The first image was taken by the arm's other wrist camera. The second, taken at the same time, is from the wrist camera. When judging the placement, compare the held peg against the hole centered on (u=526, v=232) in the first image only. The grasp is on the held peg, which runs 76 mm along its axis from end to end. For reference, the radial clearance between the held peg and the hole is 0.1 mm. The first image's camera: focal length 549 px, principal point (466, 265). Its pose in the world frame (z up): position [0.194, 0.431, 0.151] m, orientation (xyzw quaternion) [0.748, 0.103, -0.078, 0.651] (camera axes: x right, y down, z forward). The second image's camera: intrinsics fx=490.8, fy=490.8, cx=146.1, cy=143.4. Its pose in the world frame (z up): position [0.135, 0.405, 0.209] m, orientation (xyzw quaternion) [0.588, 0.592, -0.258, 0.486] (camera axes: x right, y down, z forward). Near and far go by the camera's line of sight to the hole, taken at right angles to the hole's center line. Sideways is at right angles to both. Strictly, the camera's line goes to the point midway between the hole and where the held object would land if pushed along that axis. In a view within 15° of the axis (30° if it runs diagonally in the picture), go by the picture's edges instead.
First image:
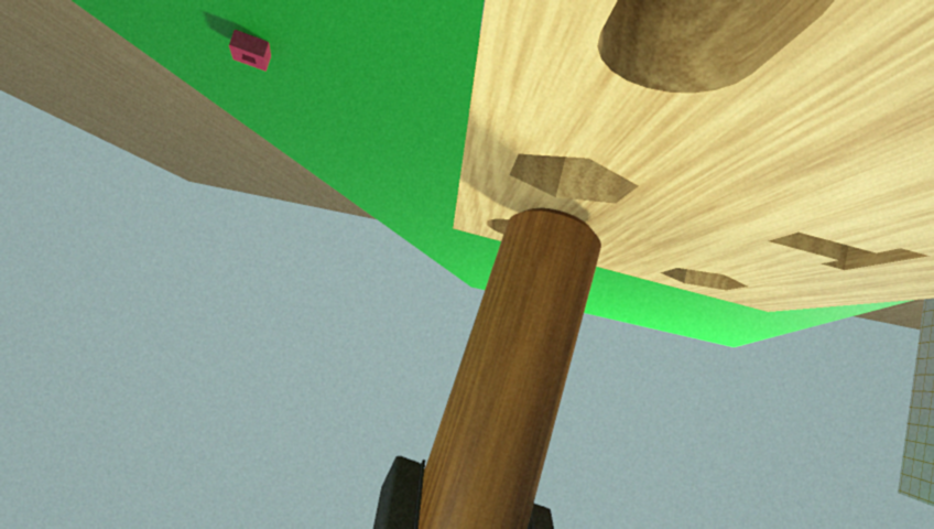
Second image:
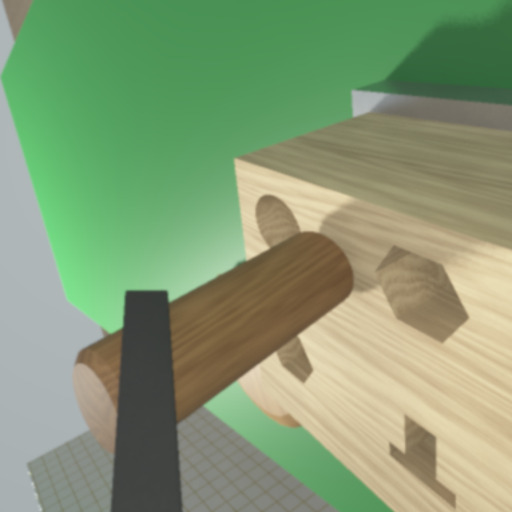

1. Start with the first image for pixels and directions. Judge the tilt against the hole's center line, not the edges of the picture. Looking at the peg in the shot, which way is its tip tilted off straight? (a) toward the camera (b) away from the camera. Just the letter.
b
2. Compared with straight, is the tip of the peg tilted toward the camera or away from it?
The tip is tilted 12° away from the camera.
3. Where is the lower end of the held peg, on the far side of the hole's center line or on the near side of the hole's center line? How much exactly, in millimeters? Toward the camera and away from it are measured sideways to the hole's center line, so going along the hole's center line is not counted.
19.6 mm to the near side
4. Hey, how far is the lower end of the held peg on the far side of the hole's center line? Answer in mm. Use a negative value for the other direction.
-19.6
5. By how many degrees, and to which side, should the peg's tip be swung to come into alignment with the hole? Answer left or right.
3 degrees, left
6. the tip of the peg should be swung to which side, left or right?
left
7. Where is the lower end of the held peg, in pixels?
(555, 228)
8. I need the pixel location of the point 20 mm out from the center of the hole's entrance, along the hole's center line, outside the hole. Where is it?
(507, 307)
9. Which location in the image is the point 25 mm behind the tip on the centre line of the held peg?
(524, 332)
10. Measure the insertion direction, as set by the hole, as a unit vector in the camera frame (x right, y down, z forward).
[0.25, -0.96, 0.14]
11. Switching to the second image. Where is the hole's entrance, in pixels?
(277, 226)
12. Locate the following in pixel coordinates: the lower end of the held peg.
(321, 265)
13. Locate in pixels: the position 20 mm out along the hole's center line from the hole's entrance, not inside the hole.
(225, 248)
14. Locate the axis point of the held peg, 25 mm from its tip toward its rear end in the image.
(265, 300)
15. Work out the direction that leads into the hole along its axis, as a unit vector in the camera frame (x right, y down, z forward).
[0.88, -0.27, 0.39]
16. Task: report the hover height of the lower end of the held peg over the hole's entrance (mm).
2.0
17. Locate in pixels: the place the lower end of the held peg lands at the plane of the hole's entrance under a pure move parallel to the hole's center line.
(327, 262)
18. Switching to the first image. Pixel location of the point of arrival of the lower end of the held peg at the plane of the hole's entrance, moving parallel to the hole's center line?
(557, 219)
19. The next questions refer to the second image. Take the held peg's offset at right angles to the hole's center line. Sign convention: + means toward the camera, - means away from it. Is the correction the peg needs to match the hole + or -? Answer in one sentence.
The correction is -.
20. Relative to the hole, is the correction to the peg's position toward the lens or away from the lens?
Away from the lens
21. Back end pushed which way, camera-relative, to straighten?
Away from the camera.
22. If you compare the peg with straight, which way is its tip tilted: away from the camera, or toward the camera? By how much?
Away from the camera, 12 degrees
